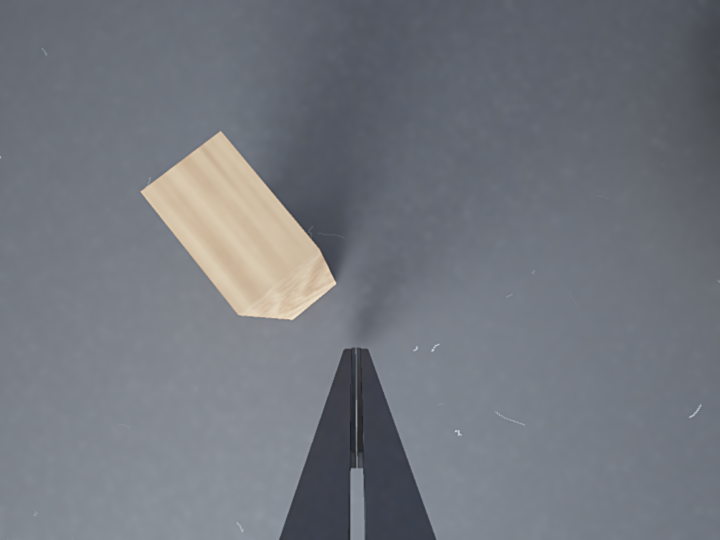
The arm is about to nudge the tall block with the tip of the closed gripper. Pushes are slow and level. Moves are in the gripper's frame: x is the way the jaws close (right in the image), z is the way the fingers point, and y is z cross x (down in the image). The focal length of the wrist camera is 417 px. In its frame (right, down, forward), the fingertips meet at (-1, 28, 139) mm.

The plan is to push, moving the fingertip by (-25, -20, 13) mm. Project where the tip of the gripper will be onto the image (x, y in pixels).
(282, 283)

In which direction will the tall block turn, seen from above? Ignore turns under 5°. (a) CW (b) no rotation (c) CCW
a

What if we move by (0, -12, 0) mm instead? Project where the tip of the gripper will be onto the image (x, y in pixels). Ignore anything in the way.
(355, 324)
